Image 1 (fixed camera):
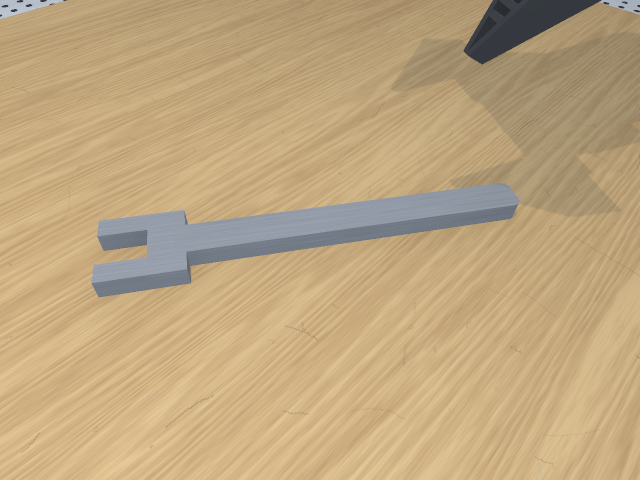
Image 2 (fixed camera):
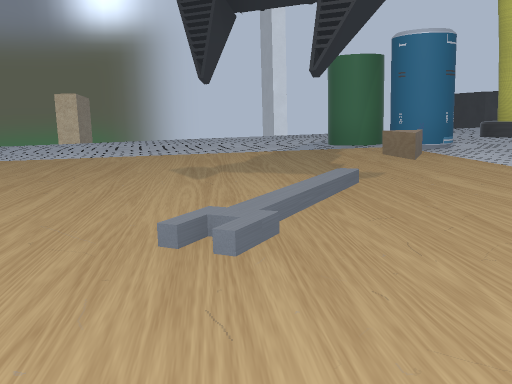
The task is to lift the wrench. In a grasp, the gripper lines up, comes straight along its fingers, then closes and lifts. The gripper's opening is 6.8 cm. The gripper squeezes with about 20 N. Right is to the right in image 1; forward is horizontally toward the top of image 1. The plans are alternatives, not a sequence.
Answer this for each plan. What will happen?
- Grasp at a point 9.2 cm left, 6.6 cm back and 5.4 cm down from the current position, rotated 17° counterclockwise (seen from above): It slips out of the fingers as they lift.
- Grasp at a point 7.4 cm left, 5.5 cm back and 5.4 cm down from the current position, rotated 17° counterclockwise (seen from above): It slips out of the fingers as they lift.
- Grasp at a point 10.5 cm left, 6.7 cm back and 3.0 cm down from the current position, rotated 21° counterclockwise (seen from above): The fingers miss it, and close on air.
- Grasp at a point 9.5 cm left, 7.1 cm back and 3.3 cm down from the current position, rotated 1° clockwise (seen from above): The fingers miss it, and close on air.
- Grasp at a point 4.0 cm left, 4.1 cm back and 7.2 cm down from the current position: A finger hits the table on the way in.
